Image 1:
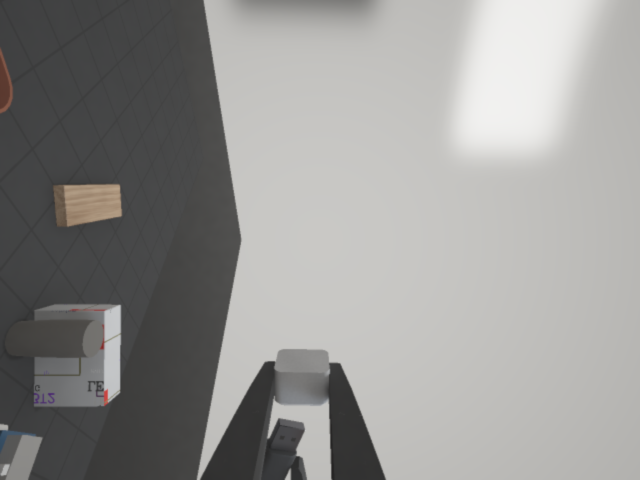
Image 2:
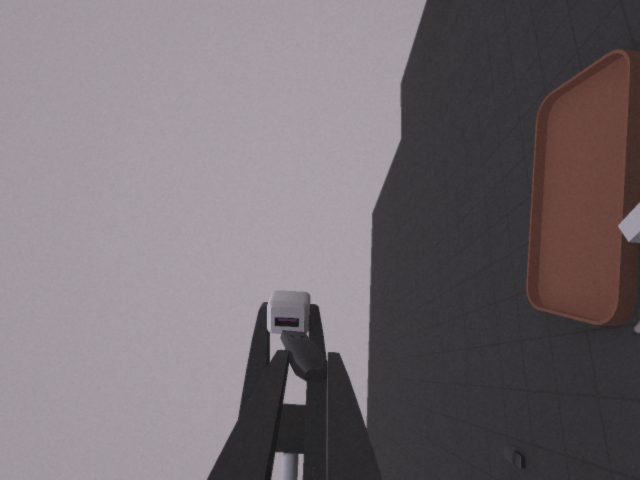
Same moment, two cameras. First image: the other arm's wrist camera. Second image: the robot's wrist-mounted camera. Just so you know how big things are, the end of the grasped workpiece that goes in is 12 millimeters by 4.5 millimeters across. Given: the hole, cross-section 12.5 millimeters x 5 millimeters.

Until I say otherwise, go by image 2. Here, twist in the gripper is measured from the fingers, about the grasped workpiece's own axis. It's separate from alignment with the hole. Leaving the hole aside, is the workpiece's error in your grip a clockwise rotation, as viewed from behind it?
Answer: Yes

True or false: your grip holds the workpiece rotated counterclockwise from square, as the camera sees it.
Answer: False

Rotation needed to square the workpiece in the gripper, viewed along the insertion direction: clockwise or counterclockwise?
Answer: Counterclockwise

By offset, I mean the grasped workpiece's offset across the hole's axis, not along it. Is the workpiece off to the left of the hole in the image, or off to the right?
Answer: It's off to the right.

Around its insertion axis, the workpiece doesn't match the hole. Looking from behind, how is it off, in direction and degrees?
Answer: Clockwise by 14°

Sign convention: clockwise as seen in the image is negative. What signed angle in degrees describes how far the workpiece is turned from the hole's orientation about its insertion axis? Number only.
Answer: -14

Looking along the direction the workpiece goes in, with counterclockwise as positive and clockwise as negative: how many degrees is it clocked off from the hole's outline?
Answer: -14°

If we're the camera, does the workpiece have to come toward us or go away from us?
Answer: away from us

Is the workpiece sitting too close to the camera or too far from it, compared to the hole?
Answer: Too close

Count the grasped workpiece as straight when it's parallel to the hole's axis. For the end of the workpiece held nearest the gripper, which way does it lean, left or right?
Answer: right

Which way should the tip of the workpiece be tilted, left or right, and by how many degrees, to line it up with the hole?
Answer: Right, 21 degrees
